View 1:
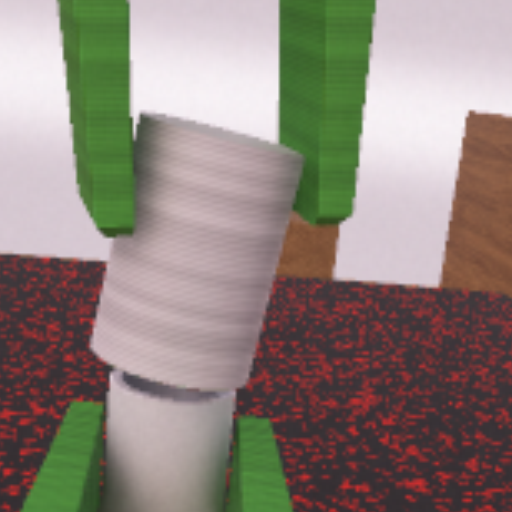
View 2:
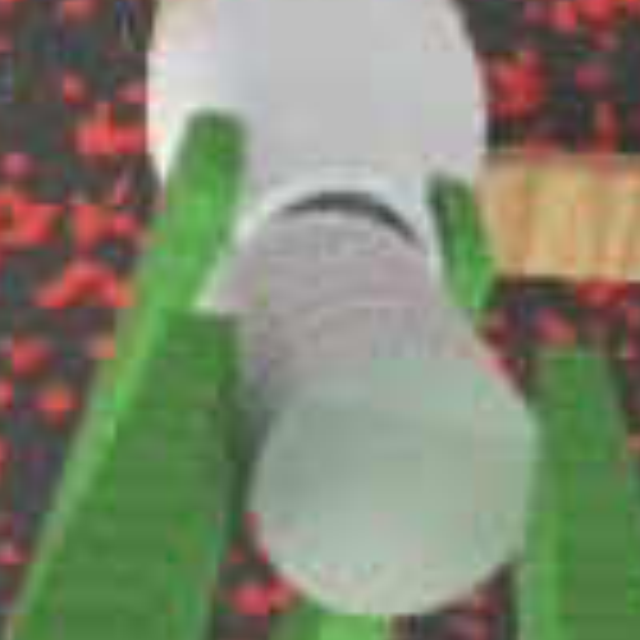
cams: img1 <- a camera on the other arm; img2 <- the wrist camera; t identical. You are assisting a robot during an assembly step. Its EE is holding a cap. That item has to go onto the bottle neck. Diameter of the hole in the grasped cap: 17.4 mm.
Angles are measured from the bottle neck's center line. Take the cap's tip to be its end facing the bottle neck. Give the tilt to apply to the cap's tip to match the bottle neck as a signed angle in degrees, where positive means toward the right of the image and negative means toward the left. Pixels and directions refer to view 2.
+9°
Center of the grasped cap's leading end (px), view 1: (169, 363)
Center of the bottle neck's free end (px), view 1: (173, 379)
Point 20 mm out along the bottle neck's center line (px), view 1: (186, 227)
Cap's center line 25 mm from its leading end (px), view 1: (215, 166)
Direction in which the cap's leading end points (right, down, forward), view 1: [-0.25, 0.92, 0.31]
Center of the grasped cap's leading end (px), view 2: (318, 331)
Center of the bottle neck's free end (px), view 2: (338, 271)
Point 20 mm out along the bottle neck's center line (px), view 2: (351, 370)
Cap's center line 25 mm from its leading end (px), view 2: (388, 461)
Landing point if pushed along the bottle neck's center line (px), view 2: (316, 314)
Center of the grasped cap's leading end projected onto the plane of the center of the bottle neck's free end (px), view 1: (167, 389)
